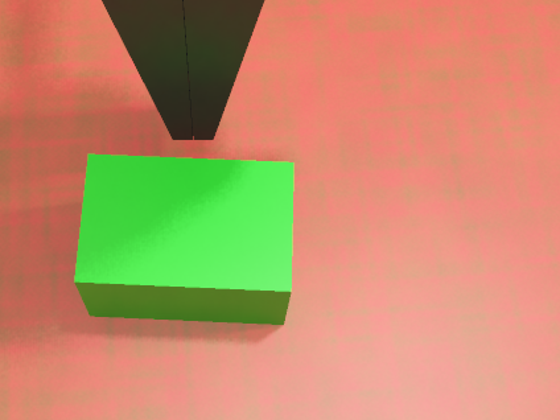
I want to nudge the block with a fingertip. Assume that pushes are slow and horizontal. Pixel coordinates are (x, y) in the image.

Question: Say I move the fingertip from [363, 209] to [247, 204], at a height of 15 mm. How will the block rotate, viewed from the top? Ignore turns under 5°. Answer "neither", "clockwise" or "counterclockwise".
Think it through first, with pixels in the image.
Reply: In the image, it goes mostly left.
The center of mass is at [188, 241].
The push's line passes above the center of mass.
Pushing left, above the center of mass, turns it counterclockwise.
Answer: counterclockwise
